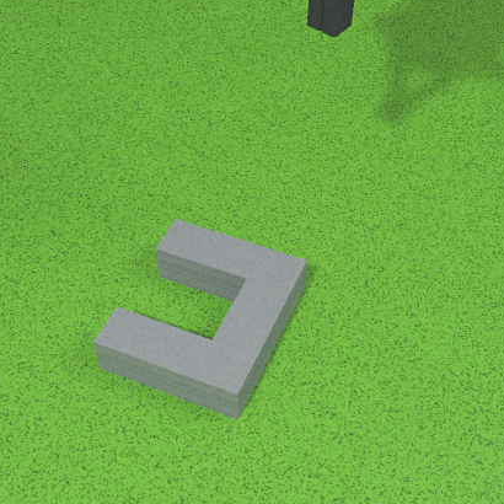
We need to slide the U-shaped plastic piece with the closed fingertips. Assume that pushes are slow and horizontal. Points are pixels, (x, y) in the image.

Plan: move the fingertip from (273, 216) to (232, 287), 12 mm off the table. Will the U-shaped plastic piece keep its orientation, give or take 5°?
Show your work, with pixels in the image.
In the image, it goes mostly down.
The center of mass is at (214, 317).
The push's line passes through the center of mass.
Pushing down, through the center of mass, slides it with almost no turn.
Answer: Yes.
